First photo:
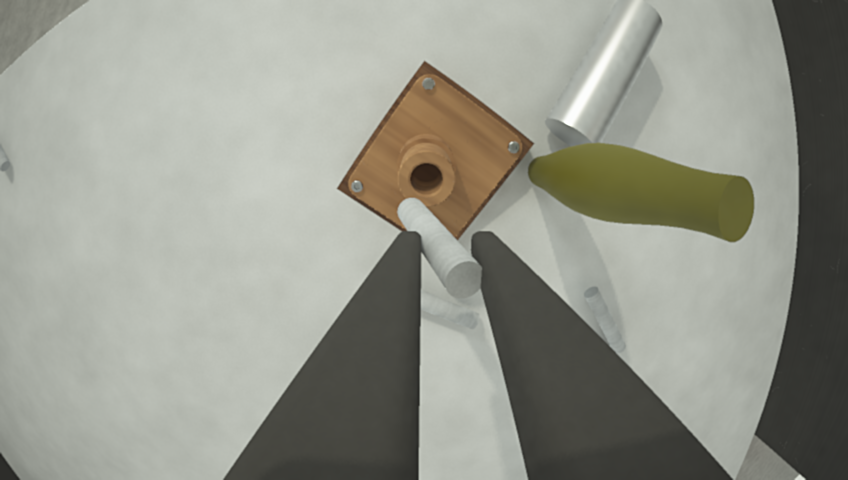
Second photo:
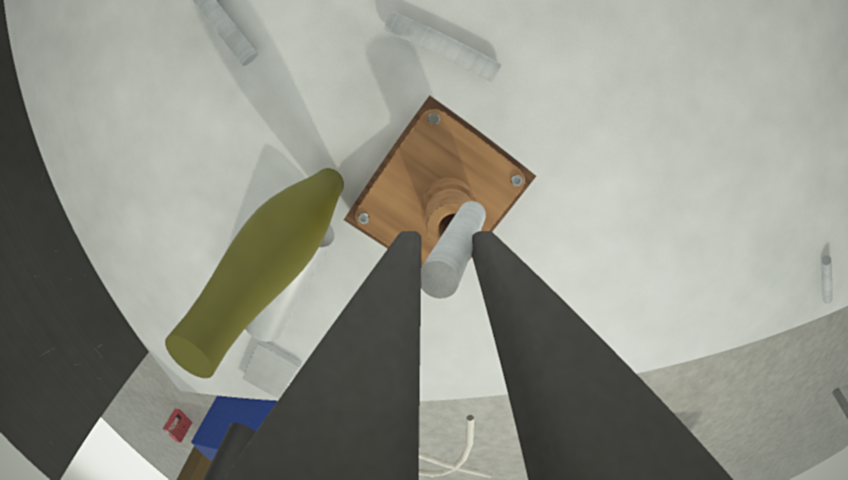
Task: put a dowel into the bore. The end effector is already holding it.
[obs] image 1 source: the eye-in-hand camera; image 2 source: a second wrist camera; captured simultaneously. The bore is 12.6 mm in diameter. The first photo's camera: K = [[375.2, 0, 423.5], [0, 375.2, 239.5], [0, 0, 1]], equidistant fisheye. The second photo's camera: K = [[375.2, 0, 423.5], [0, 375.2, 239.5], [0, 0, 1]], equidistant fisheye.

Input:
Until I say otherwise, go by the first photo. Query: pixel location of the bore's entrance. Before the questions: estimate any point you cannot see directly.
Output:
x=426, y=179

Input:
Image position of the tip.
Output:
x=411, y=211

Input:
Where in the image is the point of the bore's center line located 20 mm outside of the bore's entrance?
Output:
x=426, y=193

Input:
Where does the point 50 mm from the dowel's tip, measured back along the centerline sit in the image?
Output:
x=458, y=272

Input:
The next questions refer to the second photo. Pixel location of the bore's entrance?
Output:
x=454, y=229

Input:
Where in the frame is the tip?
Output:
x=472, y=214

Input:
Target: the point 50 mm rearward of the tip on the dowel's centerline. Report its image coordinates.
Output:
x=442, y=272

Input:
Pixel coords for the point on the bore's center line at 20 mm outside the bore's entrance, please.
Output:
x=458, y=247

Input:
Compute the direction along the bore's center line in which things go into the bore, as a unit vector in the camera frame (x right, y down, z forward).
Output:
[0.00, -0.36, 0.93]

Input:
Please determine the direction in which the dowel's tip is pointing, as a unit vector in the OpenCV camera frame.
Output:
[0.26, -0.35, 0.90]

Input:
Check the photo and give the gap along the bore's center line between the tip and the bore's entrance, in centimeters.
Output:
1.0 cm

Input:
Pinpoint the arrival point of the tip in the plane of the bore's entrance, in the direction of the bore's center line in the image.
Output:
x=469, y=206

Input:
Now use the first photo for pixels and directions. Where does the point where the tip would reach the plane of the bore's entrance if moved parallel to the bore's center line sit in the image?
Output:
x=411, y=202

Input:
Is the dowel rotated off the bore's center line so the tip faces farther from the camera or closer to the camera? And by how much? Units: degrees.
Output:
Farther, 1 degree

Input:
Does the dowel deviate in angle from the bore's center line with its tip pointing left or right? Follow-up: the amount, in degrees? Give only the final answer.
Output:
Left, 15 degrees

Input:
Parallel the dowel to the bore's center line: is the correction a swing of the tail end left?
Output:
Yes

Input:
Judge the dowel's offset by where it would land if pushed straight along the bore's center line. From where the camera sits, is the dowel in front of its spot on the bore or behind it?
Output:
behind

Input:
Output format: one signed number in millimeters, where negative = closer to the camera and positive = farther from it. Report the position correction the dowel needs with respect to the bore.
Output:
-10

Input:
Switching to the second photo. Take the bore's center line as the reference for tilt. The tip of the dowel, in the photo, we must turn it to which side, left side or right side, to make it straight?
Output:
left

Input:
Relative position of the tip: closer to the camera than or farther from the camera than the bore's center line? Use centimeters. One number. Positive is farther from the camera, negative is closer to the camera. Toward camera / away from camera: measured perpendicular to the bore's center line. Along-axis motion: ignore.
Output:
-0.7
